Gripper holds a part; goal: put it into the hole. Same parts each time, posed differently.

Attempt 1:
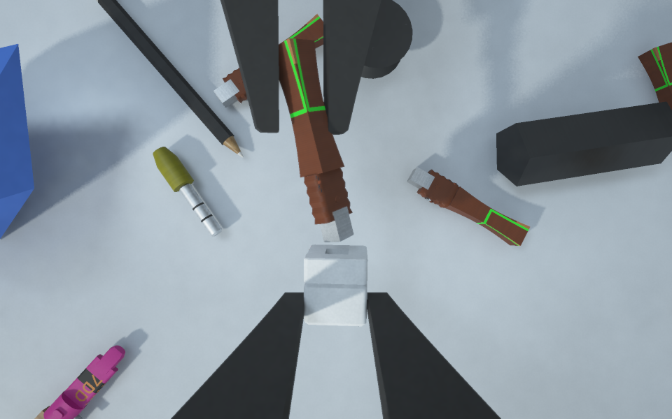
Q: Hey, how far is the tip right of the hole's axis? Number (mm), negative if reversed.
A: +0.7
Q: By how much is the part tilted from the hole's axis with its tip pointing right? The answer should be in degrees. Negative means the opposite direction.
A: +14
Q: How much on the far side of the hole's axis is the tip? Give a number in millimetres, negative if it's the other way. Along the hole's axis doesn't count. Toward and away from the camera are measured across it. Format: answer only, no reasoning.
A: -1.2
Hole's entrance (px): (337, 251)
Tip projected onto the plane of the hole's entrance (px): (339, 252)

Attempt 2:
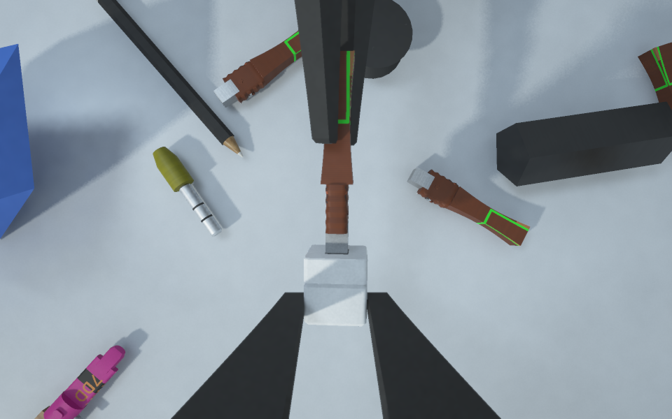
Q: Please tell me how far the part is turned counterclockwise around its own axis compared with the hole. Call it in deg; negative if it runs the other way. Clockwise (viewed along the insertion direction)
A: 0
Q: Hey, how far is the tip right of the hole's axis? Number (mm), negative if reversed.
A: 0.0
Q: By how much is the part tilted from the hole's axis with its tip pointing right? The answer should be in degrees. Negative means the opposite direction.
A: 0
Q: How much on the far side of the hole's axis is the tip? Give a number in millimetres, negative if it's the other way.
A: +0.1
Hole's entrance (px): (337, 251)
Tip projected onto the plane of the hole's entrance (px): (337, 251)

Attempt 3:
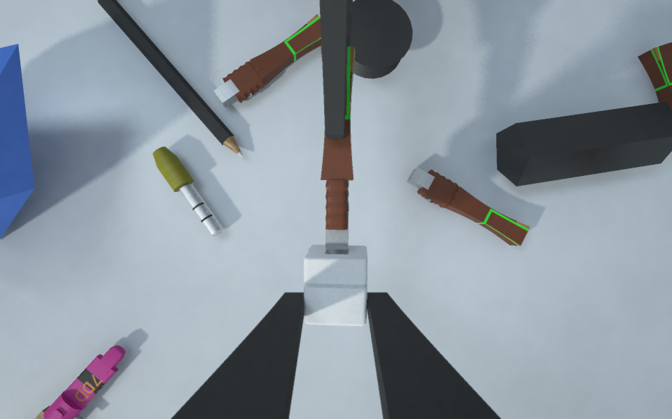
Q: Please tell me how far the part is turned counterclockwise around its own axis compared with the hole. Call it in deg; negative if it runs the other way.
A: 0
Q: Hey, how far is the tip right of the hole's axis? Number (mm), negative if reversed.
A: 0.0
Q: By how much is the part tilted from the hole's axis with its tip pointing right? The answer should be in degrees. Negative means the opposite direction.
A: 0
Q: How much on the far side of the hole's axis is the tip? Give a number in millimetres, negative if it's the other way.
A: 0.0
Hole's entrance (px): (337, 251)
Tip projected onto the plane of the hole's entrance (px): (337, 251)
